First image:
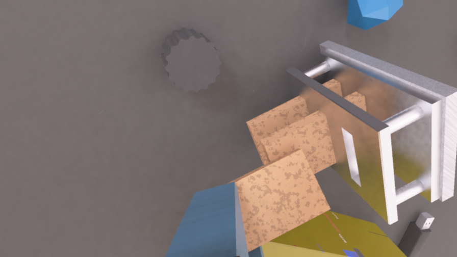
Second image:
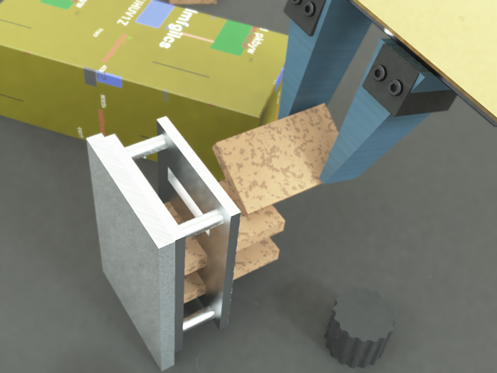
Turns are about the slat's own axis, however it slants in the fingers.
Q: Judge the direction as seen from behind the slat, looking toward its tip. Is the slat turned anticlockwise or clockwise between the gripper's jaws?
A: anticlockwise

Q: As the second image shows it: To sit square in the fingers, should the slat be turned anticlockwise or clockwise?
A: anticlockwise
